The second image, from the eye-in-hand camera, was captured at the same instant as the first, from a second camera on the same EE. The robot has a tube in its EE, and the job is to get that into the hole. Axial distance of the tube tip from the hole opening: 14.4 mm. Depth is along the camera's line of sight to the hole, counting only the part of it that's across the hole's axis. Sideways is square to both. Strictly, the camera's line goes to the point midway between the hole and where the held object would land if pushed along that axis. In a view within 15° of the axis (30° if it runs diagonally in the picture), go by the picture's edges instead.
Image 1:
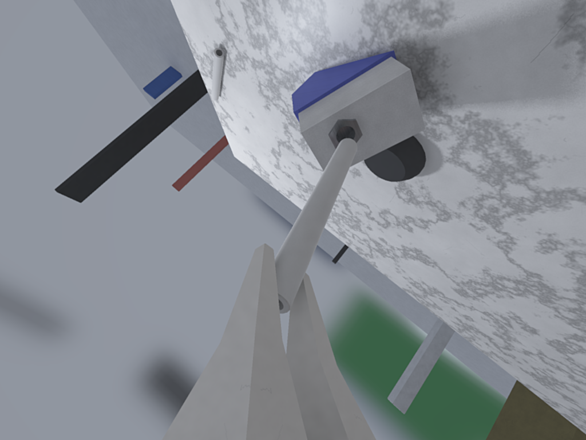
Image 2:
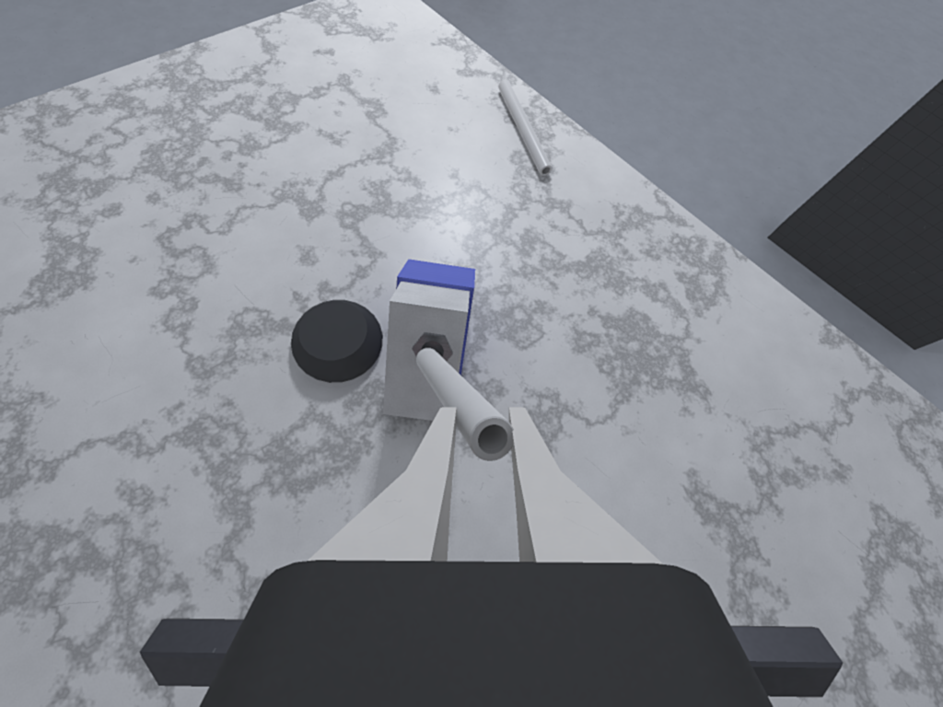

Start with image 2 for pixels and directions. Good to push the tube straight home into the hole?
Not yet. Swing the tube's tail end 10° to the left and 20° away from the viewer, pivoting on its tip. Move the tube 2 mm to the right and 2 mm away from the viewer. Then slide it straight in.
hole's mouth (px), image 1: (345, 135)
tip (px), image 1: (347, 147)
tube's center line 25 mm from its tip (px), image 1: (339, 164)
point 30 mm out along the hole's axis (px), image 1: (354, 155)
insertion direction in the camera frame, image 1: [-0.04, -0.67, 0.74]
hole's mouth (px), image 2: (432, 351)
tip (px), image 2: (427, 359)
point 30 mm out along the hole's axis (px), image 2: (426, 376)
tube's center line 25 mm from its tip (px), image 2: (434, 368)
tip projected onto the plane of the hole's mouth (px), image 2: (430, 348)
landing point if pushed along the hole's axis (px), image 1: (344, 138)
